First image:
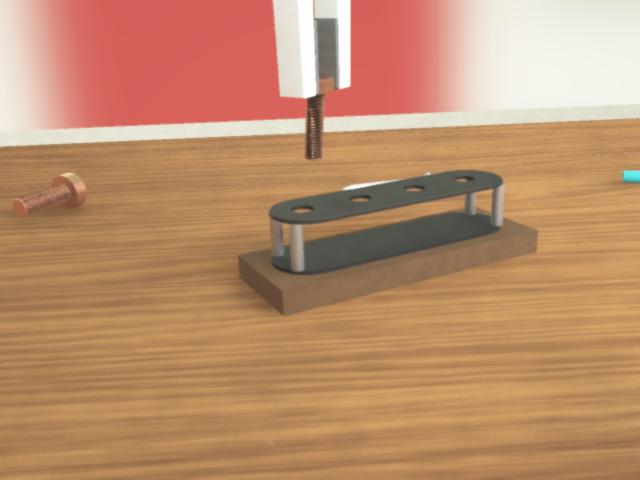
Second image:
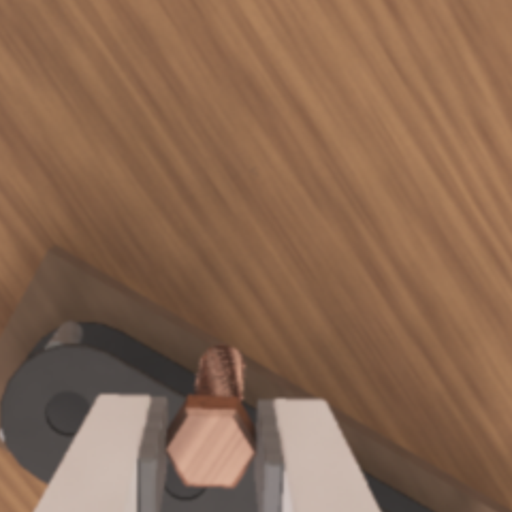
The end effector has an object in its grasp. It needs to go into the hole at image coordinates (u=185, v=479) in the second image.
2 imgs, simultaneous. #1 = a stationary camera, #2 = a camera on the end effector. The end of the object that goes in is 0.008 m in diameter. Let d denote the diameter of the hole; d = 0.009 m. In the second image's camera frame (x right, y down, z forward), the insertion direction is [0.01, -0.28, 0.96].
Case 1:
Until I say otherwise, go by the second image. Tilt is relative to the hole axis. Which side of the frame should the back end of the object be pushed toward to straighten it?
Right
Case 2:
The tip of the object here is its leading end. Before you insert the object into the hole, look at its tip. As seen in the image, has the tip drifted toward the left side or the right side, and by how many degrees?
The right side, 2.7 degrees
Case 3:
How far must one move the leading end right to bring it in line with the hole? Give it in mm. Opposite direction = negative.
-6
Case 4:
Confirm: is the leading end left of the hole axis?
No
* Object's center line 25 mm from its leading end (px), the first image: (315, 99)
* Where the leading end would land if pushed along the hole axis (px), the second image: (222, 348)
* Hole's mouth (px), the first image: (360, 197)
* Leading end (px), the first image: (313, 157)
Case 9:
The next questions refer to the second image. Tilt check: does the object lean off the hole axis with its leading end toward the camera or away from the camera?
Toward
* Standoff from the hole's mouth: 12 mm
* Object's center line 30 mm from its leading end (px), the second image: (211, 437)
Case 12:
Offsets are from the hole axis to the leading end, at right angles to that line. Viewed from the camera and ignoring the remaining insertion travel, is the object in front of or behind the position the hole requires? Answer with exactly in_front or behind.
in_front
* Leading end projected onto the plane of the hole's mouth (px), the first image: (314, 186)
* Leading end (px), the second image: (222, 364)
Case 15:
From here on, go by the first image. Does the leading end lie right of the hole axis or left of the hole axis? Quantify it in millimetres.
Left, 19 mm
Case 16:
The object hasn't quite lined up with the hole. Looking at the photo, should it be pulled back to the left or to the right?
It should be pulled back to the right.
